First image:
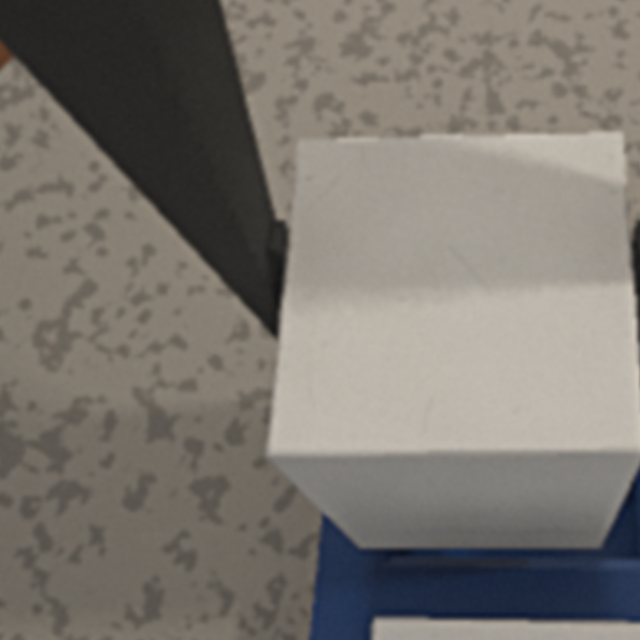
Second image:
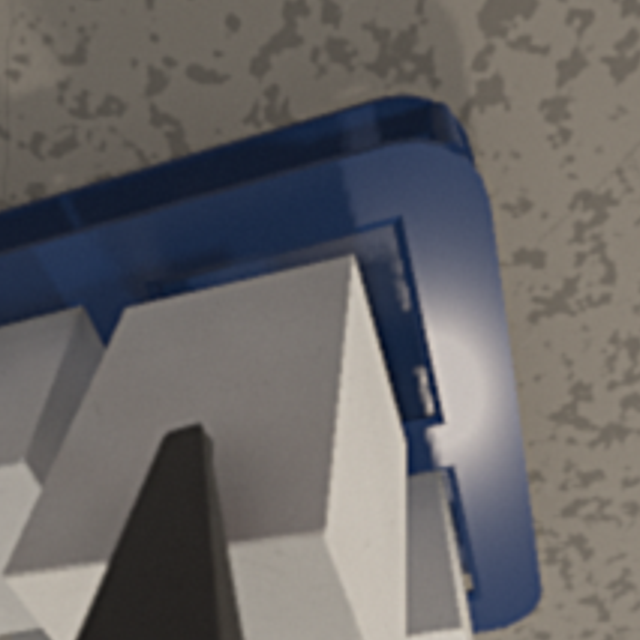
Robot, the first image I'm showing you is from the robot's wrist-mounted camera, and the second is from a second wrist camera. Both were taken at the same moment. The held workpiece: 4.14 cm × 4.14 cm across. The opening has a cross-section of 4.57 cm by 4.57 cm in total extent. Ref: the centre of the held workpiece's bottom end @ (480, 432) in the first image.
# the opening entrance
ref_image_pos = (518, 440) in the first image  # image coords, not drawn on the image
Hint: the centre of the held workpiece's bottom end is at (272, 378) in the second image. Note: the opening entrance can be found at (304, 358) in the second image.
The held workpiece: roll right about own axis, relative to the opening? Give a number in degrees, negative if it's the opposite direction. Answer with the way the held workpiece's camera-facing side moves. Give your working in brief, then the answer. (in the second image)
Across its leading end, its midline runs from (171, 398) to (381, 357)
Matched to the opening, that would run from (170, 397) to (382, 358)
So it's rolled about 1° left
Final answer: -1
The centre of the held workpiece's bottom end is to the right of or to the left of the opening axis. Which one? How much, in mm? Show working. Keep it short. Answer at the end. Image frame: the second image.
Leading end at (272, 378), opening at (304, 358)
Gap along the axis ≈ 15.1 mm
Pushed straight in, it lands at (275, 333)
Its miss has a component of 30.0 px left
Scale that way ≈ 4.98 px/mm
Offset = 30.0 / 4.98 = 6.0 mm
Final answer: 6.0 mm left
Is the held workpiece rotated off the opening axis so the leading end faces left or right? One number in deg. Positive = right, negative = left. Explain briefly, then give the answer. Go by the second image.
Leading end at (272, 378)
30 mm back along its center line: (250, 487)
If it were straight, that would be at (265, 489)
The difference has a component of 15.2 px left
At about 6.26 px/mm, that's 15.2 / 6.26 = 2.4 mm
Its back end leans asin(2.4 / 30) = 5° that way, so its leading end points right
Final answer: 5
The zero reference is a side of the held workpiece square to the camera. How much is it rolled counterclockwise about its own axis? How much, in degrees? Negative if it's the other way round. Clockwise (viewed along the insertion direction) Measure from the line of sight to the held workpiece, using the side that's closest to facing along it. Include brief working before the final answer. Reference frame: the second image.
Across its leading end, its midline runs from (171, 398) to (381, 357)
Square to the camera, that would run from (162, 356) to (381, 400)
So it's rolled about 27° counterclockwise
Final answer: 27
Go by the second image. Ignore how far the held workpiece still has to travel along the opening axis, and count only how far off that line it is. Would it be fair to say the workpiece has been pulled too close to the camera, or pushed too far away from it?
pulled
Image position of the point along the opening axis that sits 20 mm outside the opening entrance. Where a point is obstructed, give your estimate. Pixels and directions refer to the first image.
(520, 402)
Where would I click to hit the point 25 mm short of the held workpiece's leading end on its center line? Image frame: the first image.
(473, 387)
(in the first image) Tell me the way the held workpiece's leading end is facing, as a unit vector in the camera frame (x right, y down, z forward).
[0.03, 0.40, 0.92]
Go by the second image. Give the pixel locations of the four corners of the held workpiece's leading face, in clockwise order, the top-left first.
(126, 307), (353, 253), (405, 443), (208, 476)
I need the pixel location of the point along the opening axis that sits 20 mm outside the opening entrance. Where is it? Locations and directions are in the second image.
(303, 419)
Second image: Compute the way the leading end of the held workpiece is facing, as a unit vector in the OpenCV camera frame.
[0.12, -0.68, 0.72]
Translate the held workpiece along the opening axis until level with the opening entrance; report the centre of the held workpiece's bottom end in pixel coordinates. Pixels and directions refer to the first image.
(481, 459)
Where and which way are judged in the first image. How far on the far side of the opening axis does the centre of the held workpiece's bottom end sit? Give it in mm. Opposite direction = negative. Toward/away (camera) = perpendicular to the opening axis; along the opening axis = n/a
-4.0
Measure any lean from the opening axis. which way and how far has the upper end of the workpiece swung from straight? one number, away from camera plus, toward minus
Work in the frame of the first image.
-4°
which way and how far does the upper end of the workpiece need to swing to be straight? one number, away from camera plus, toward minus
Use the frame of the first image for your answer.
+4°
